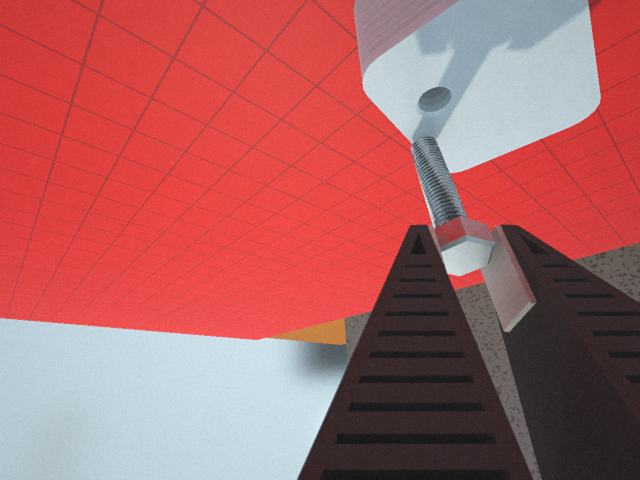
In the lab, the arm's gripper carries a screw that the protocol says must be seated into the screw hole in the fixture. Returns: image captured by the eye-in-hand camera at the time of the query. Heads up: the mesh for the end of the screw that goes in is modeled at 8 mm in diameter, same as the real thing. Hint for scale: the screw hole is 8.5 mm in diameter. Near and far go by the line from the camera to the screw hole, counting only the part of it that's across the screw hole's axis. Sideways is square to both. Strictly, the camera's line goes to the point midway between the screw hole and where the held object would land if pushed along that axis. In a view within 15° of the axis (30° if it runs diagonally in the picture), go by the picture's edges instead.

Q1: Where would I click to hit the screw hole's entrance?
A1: (435, 102)
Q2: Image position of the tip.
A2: (423, 146)
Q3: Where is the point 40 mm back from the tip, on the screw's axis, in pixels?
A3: (459, 250)
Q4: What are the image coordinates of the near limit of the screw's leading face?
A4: (420, 136)
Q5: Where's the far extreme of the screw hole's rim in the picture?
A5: (437, 113)
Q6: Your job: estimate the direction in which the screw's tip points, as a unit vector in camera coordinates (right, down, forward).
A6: [0.00, -0.75, 0.66]
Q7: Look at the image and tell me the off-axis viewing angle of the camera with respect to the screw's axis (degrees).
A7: 37 degrees
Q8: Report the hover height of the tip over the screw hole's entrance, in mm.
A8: 2.4 mm
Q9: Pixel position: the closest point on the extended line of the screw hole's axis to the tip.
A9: (436, 109)
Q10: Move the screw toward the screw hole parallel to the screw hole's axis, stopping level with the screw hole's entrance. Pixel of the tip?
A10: (422, 140)
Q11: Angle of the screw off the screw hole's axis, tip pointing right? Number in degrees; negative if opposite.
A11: -5
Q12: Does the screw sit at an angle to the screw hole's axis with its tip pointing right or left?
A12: Left
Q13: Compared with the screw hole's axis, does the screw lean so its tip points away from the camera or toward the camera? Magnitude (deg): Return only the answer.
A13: Away, 16 degrees
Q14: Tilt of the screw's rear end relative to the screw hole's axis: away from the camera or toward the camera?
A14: Toward
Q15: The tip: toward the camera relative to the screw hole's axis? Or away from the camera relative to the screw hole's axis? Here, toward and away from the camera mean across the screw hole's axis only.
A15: Away
